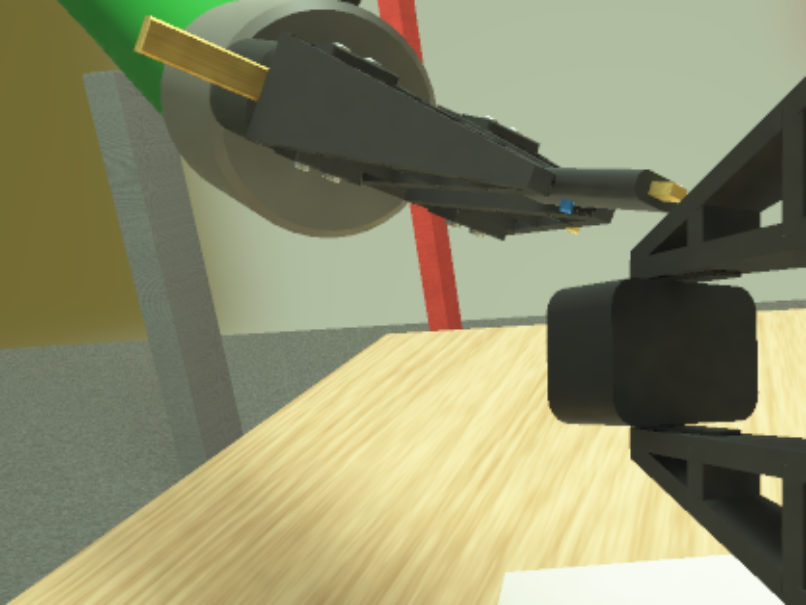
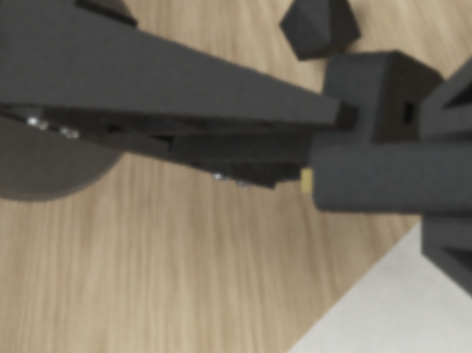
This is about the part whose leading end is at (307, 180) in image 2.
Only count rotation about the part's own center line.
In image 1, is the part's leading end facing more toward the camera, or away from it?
toward
